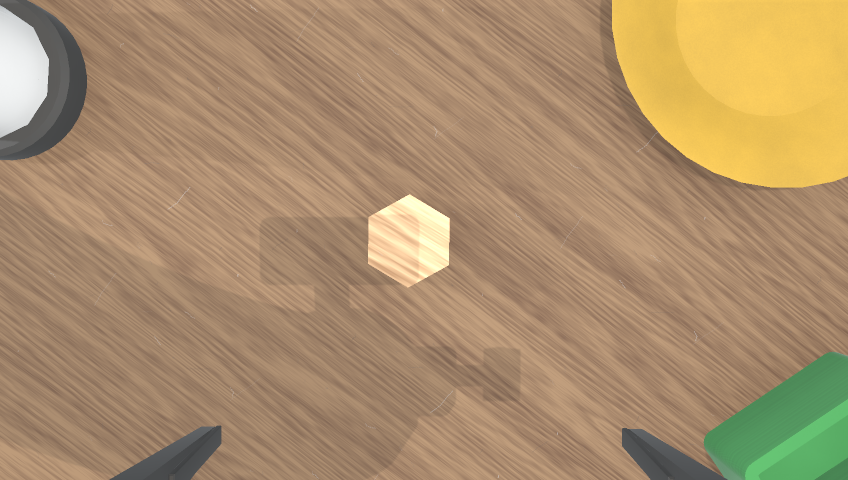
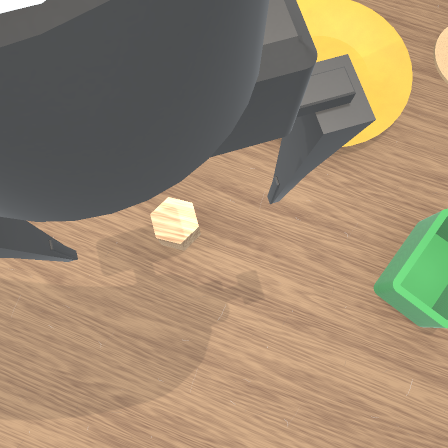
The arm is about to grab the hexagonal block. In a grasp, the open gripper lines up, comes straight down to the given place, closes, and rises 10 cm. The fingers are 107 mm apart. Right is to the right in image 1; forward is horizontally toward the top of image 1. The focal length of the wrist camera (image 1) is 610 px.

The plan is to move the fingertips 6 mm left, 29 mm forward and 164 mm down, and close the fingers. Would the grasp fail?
Yes
